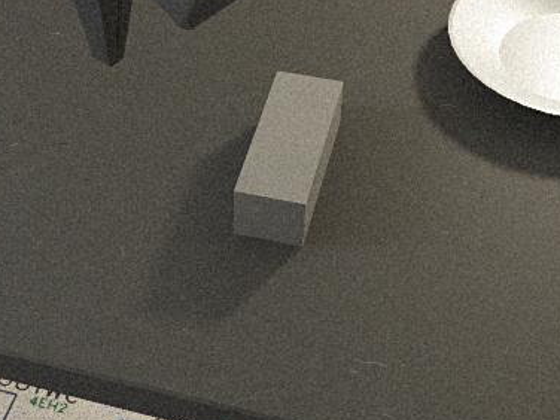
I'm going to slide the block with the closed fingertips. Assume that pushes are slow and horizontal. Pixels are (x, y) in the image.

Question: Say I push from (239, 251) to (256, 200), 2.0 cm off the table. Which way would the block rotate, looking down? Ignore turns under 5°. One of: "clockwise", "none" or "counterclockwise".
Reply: none
